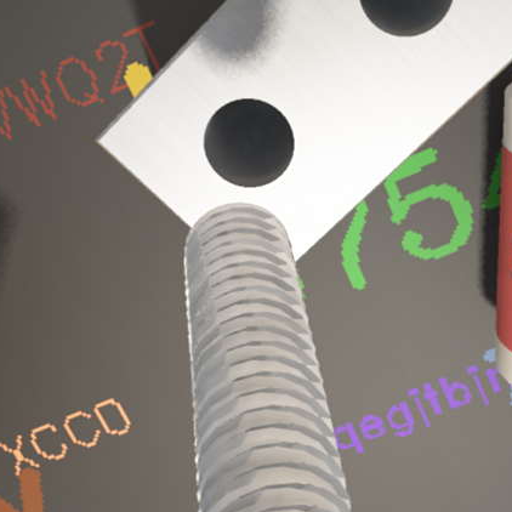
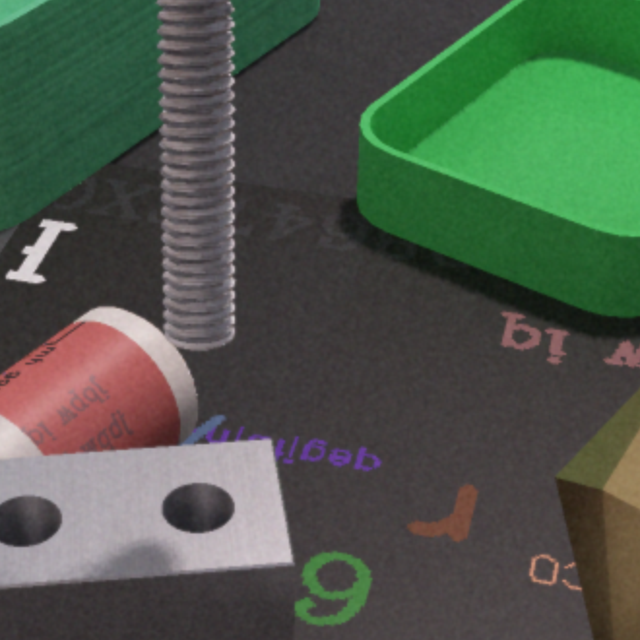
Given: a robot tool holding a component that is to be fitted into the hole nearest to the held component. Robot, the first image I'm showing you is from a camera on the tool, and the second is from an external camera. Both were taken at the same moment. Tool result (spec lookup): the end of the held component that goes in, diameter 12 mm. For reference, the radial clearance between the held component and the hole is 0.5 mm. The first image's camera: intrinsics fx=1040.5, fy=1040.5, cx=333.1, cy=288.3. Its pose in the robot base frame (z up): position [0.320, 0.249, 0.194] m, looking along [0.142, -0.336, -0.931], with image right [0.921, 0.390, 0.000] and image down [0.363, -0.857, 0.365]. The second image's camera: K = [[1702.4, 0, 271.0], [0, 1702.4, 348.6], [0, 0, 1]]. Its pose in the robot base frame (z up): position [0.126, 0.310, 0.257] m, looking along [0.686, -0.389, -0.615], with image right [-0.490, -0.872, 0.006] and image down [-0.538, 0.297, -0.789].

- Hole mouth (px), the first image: (249, 143)
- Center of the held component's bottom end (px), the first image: (237, 246)
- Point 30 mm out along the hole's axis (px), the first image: (229, 205)
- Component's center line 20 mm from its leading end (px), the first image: (252, 352)
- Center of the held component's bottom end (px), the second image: (199, 336)
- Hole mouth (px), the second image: (198, 507)
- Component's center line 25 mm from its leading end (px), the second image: (197, 192)
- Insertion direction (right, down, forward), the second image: [-0.01, 0.79, 0.61]
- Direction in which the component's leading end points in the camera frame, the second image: [-0.01, 0.91, 0.41]
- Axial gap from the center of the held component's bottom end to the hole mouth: 35.5 mm
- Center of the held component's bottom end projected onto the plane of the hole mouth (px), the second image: (203, 495)
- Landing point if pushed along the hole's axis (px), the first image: (259, 165)
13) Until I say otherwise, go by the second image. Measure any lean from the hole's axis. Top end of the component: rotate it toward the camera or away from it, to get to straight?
Toward
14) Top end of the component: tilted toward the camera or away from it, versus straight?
Away
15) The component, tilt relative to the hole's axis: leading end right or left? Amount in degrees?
1° left
